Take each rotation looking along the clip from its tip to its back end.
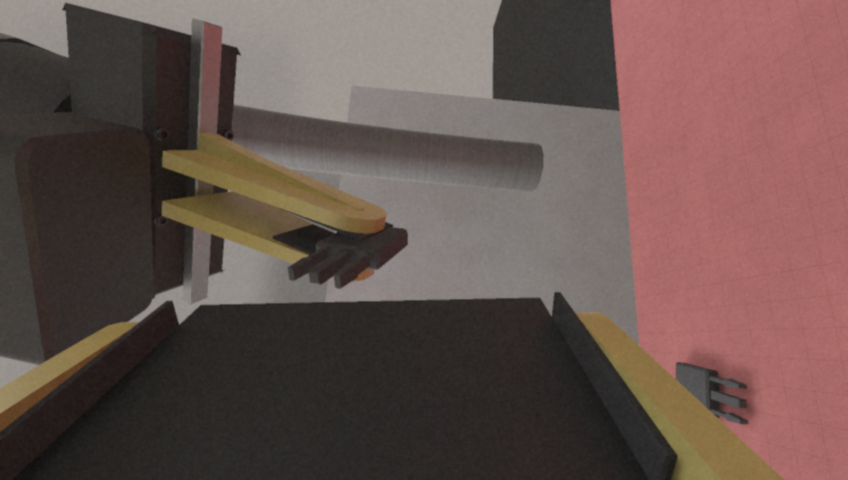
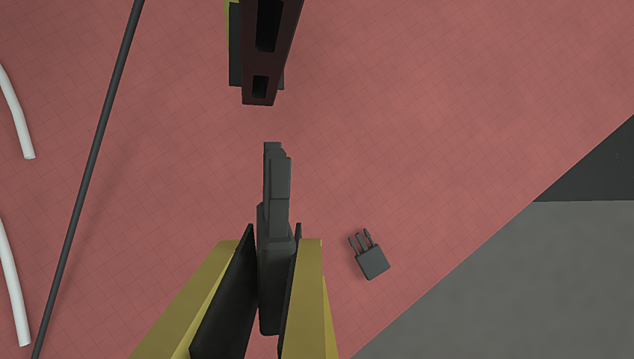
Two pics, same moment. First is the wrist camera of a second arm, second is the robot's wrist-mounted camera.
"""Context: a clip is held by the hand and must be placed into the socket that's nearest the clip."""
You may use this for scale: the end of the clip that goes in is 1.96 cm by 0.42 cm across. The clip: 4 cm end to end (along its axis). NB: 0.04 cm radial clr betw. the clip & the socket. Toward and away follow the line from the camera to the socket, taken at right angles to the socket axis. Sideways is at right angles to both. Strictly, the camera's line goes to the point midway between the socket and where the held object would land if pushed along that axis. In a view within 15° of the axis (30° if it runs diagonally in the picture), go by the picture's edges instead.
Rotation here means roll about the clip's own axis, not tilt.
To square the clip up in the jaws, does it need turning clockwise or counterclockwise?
Clockwise

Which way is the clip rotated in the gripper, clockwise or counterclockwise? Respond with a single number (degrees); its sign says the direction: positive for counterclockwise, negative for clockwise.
14
